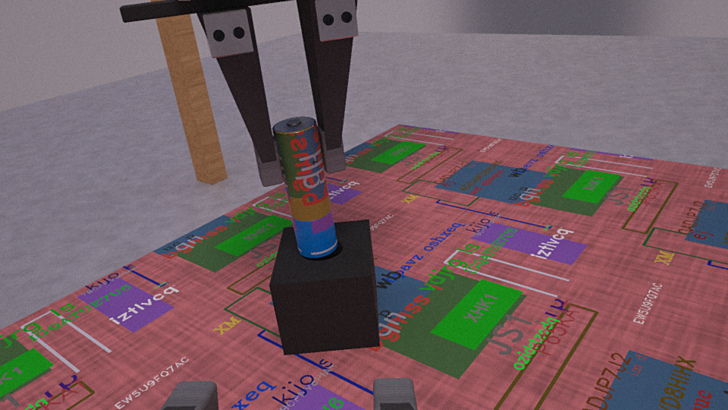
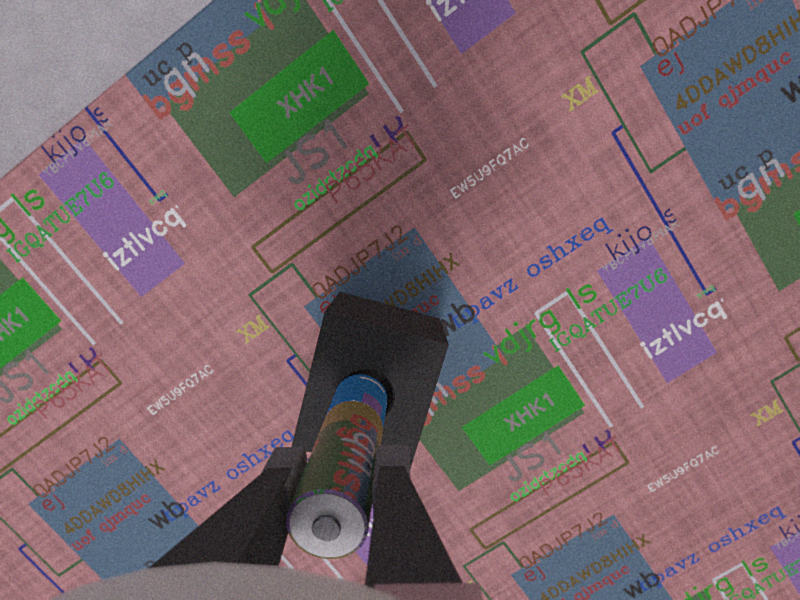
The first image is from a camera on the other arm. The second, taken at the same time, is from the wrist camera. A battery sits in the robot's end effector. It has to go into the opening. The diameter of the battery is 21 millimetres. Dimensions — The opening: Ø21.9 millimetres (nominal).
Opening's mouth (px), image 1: (321, 249)
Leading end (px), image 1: (318, 247)
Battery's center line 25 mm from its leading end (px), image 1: (310, 206)
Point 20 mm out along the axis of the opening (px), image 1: (316, 216)
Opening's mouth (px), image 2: (366, 396)
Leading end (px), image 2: (361, 398)
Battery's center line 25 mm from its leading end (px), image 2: (352, 431)
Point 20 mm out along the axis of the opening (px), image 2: (361, 418)
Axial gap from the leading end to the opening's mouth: 1.8 mm
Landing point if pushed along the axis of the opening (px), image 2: (361, 396)
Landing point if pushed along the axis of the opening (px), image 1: (318, 250)
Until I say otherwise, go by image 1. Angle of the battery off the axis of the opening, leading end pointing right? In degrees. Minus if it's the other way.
2
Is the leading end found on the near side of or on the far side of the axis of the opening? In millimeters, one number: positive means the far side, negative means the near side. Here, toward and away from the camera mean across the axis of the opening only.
-0.4
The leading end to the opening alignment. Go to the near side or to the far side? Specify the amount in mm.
Far side, 0.4 mm
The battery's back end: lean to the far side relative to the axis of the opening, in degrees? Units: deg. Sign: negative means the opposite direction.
-3
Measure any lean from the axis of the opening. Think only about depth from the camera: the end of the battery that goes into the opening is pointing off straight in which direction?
Away from the camera
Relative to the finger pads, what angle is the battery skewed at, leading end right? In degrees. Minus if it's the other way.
2
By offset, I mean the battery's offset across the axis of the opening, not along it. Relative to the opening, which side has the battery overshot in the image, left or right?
Left
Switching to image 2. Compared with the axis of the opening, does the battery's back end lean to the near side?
No
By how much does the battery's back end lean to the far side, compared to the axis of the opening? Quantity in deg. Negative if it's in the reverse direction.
4
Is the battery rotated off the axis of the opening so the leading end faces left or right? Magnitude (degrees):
Right, 1 degree
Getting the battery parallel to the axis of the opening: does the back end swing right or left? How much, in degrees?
Right, 1 degree
